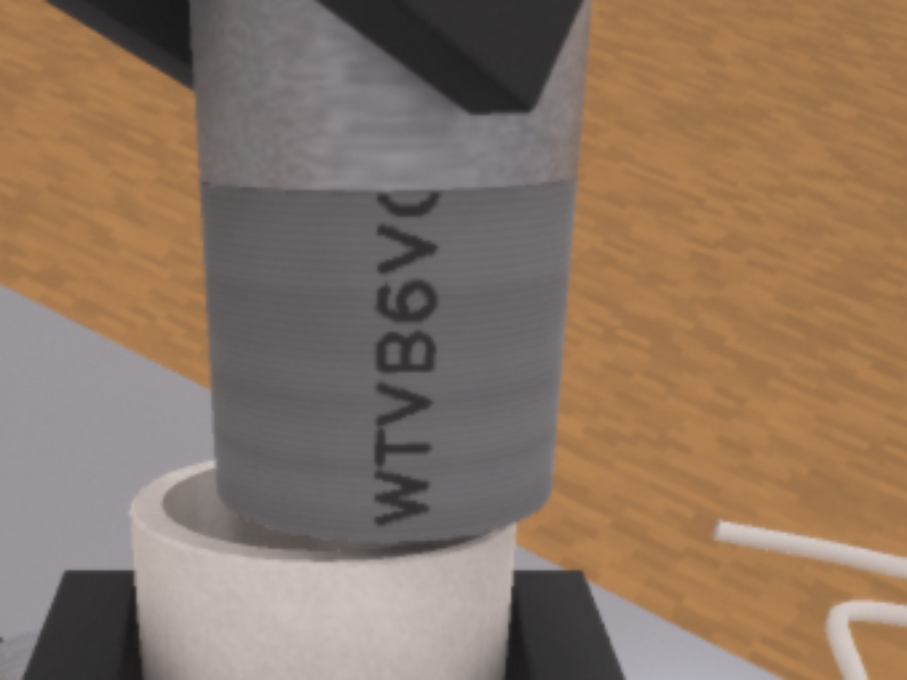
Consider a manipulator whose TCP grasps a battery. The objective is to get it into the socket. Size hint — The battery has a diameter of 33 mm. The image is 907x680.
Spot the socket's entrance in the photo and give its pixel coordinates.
[323, 497]
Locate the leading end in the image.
[382, 486]
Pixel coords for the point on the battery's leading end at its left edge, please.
[217, 487]
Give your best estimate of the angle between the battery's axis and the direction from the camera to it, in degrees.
72°
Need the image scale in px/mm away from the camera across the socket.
2.8
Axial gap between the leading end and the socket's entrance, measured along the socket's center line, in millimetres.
2.6 mm
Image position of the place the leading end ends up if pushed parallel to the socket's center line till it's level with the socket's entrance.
[382, 511]
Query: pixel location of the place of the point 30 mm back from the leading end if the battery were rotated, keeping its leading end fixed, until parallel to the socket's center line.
[390, 155]
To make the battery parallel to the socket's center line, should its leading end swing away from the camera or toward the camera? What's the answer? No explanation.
toward
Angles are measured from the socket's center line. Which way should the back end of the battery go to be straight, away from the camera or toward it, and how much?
Away from the camera, 2 degrees.
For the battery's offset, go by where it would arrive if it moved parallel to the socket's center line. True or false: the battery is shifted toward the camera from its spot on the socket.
True
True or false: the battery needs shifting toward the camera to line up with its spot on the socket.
False
